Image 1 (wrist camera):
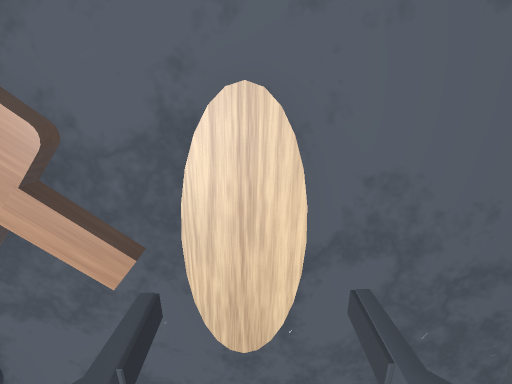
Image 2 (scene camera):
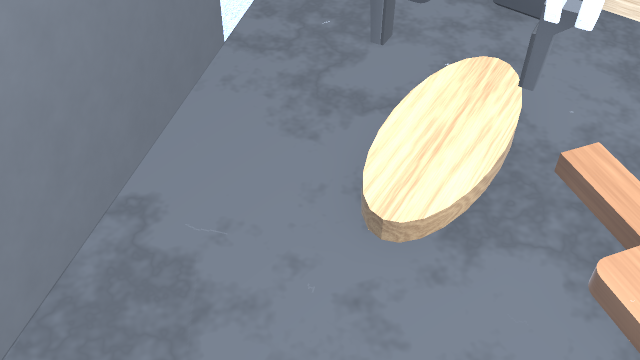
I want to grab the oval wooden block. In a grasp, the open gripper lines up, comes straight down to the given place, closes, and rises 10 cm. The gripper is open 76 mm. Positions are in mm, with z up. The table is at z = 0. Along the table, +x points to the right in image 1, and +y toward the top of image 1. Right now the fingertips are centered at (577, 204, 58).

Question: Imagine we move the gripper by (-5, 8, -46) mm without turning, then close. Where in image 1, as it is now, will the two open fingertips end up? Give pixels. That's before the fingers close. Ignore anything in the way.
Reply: (177, 232) and (312, 230)

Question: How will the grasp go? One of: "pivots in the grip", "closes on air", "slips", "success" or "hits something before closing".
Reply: success
